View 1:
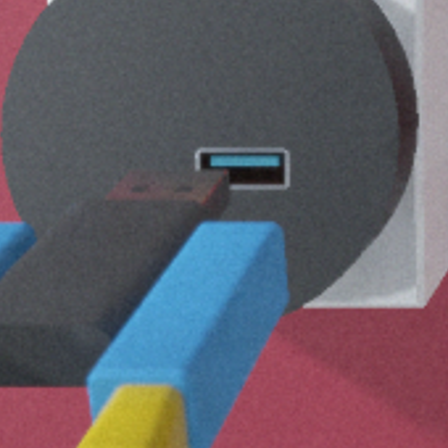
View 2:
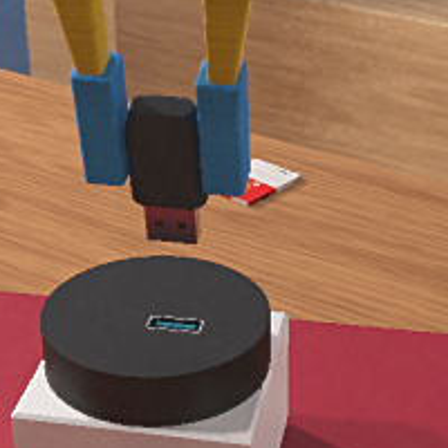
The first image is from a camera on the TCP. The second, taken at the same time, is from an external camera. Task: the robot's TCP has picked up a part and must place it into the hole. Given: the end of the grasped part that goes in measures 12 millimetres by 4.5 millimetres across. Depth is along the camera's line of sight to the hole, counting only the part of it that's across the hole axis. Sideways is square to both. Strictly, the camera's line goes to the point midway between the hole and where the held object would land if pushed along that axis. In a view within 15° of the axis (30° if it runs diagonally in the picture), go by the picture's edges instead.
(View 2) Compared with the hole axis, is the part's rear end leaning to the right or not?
no

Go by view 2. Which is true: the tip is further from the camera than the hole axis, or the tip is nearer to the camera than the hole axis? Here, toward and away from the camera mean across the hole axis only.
further

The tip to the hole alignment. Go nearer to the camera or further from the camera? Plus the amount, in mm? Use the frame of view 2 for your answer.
2.1 mm nearer

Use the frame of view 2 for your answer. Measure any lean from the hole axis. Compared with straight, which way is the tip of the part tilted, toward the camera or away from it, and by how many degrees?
Away from the camera, 13.3°
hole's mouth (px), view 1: (242, 168)
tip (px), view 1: (181, 185)
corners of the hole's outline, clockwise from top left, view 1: (198, 151), (286, 151), (286, 186), (198, 185)
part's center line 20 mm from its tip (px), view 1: (115, 265)
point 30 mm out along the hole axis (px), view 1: (157, 217)
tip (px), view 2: (174, 236)
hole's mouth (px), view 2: (175, 324)
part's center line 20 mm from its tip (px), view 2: (168, 169)
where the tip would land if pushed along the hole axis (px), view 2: (177, 319)
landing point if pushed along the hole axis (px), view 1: (242, 153)

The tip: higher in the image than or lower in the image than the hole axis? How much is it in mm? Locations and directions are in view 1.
1.9 mm higher

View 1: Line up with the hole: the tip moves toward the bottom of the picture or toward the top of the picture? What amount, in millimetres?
1.9 mm down
